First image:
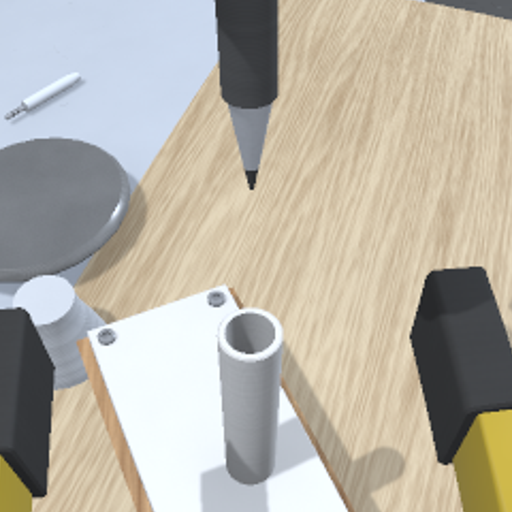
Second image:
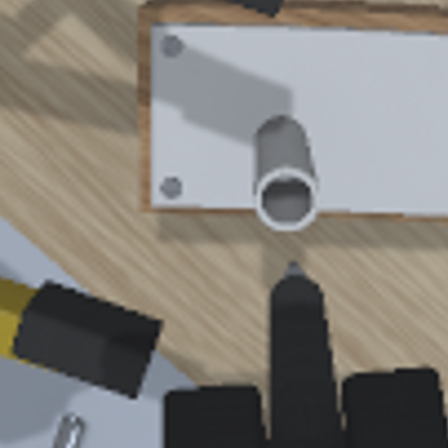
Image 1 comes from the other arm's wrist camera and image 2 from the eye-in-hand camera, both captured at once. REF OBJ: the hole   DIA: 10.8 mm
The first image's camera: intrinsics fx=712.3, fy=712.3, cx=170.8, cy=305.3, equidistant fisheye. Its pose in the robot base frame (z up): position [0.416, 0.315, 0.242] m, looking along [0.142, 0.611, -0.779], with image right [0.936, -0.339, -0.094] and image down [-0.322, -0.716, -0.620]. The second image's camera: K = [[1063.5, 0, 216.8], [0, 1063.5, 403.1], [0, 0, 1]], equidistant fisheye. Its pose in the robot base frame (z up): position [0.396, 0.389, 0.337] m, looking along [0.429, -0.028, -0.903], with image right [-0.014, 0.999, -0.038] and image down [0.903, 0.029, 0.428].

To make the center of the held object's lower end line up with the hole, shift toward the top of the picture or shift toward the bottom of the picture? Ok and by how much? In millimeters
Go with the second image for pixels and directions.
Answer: 0.9 mm up

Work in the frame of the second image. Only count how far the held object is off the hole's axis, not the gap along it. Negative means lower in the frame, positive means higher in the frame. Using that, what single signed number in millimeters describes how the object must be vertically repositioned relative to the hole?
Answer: +0.9 mm
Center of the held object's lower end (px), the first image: (251, 188)
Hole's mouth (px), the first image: (250, 332)
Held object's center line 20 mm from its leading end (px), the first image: (249, 89)
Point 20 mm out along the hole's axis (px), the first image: (249, 270)
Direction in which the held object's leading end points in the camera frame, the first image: [0.09, 0.62, 0.78]
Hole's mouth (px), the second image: (287, 200)
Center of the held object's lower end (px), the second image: (293, 262)
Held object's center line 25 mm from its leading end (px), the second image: (297, 313)
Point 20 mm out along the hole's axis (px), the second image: (289, 226)
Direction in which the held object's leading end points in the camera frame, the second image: [0.04, -0.43, 0.90]
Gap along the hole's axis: 40.3 mm
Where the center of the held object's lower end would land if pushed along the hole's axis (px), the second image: (287, 204)
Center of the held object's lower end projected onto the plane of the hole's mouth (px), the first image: (253, 330)
